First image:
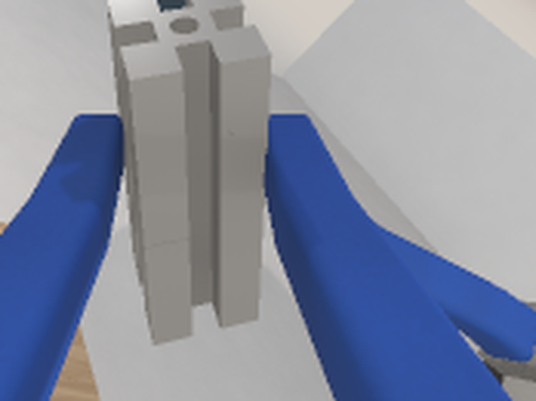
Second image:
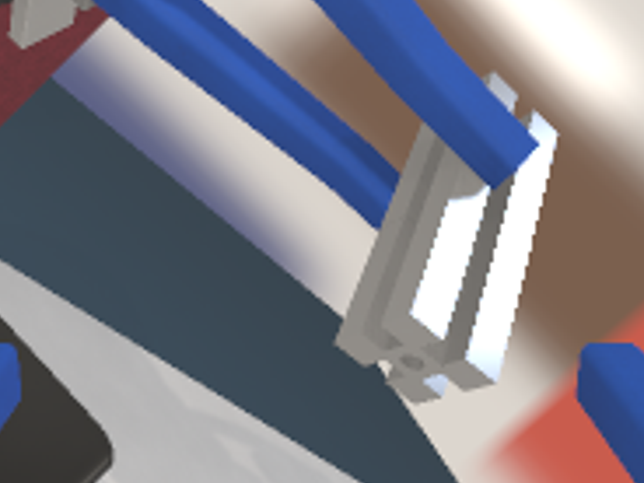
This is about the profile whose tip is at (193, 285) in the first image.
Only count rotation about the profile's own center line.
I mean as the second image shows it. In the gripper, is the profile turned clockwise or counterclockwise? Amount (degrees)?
14° clockwise
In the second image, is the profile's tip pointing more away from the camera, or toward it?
toward
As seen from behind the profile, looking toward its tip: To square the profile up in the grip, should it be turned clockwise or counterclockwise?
clockwise
